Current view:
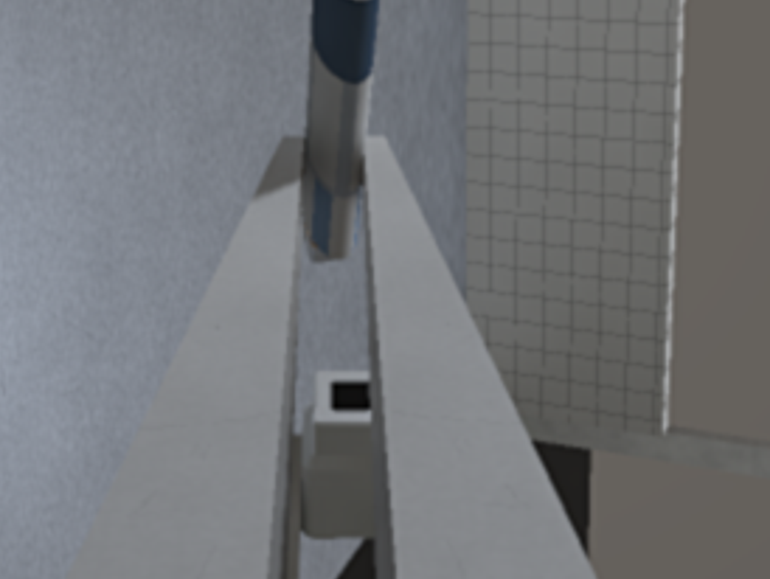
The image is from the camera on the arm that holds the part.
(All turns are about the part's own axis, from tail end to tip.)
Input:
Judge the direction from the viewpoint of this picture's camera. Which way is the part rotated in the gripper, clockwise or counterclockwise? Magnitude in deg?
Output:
Counterclockwise, 15°
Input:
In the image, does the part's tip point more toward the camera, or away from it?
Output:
Away
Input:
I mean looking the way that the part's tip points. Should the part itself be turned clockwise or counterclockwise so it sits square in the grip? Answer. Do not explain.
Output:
Clockwise
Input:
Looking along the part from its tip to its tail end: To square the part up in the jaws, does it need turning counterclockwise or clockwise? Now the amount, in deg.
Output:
Counterclockwise, 15°
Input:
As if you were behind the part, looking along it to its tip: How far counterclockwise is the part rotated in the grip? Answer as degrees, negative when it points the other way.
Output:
+15
